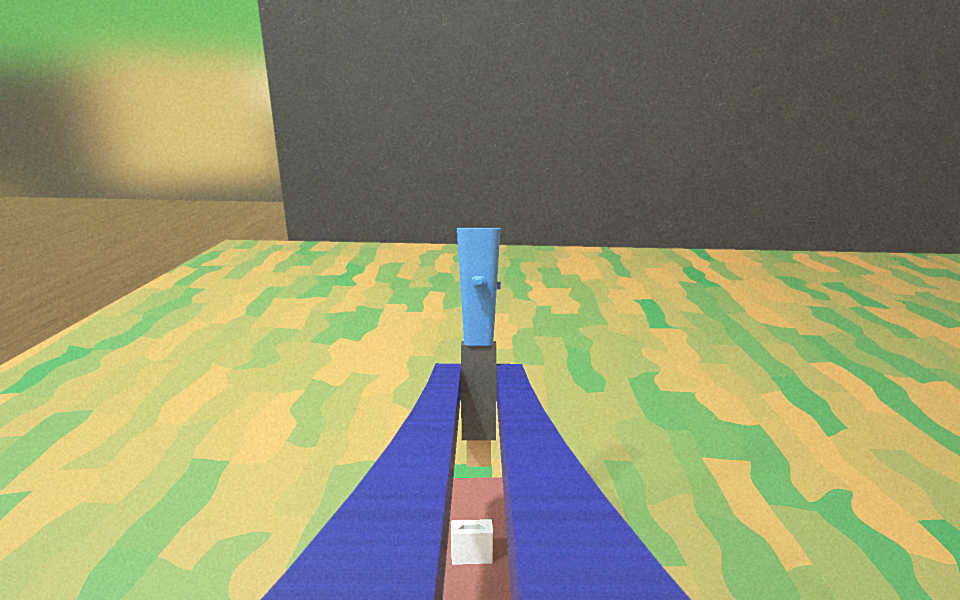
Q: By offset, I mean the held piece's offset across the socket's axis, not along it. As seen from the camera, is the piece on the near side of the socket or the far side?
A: far
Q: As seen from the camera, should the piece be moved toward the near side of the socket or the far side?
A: near
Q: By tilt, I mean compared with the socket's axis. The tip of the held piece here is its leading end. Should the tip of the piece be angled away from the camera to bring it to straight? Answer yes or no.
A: yes
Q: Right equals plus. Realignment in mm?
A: -1.7 mm
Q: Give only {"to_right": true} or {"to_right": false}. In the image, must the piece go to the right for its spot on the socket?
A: {"to_right": false}
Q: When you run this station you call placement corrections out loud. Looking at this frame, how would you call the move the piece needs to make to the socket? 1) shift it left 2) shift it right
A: 1
